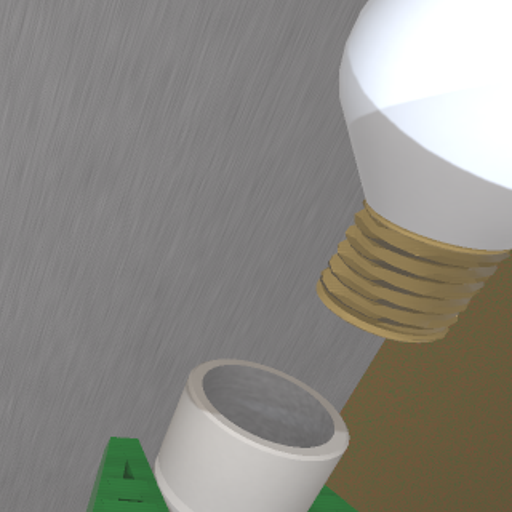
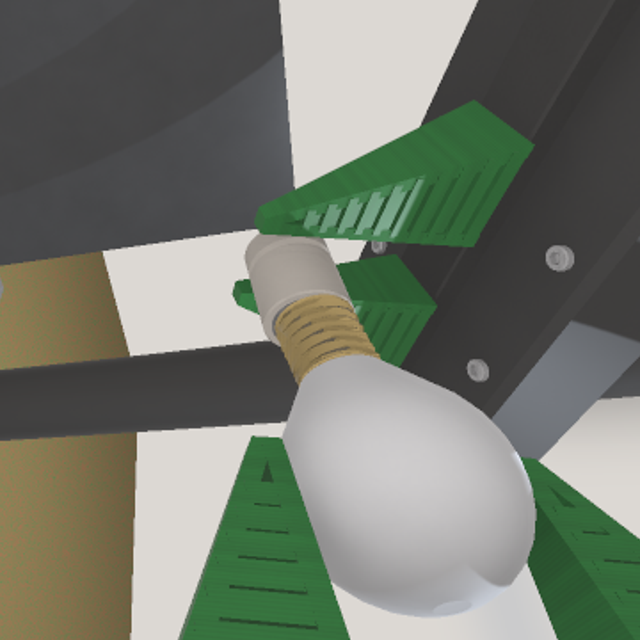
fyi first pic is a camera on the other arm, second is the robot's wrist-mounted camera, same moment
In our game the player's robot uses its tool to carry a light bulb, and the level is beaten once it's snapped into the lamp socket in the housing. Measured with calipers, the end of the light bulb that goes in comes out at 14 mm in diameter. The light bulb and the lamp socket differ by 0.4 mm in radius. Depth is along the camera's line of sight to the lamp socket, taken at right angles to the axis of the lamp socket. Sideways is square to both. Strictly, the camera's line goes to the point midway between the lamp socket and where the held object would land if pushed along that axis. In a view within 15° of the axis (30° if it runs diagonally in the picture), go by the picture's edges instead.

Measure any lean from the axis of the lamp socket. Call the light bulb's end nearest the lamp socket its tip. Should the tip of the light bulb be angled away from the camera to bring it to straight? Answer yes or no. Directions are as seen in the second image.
yes
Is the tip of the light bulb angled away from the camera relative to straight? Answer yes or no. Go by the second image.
no
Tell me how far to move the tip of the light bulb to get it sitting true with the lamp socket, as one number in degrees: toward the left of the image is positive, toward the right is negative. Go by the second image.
-4.8°
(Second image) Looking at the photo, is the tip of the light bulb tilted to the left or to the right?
To the left.
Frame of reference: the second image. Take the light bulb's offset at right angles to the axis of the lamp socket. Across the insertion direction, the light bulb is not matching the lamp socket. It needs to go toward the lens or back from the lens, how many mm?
Back from the lens, 14.2 mm.
